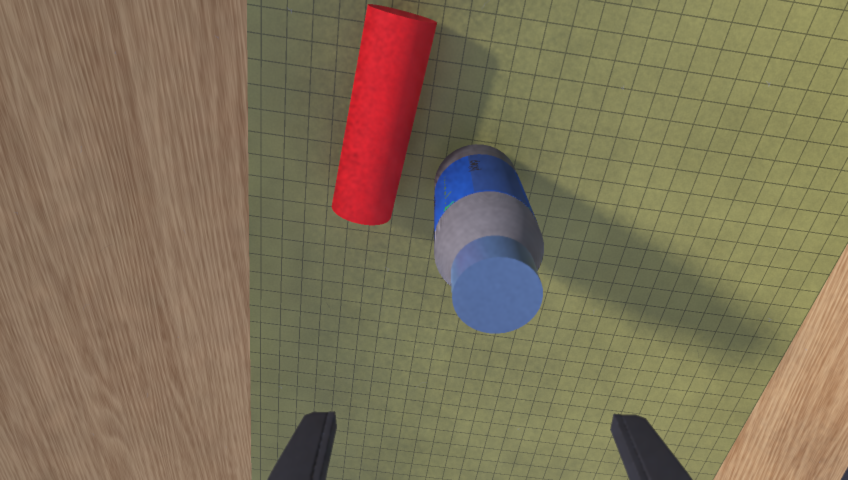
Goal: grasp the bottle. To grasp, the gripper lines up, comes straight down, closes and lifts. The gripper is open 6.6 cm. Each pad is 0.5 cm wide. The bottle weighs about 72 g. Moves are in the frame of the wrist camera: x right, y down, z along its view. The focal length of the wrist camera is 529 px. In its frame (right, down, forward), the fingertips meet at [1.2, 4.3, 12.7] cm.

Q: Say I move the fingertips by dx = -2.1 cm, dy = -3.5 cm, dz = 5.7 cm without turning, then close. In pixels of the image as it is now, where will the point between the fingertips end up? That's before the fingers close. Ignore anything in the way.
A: [398, 264]

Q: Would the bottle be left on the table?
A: Yes
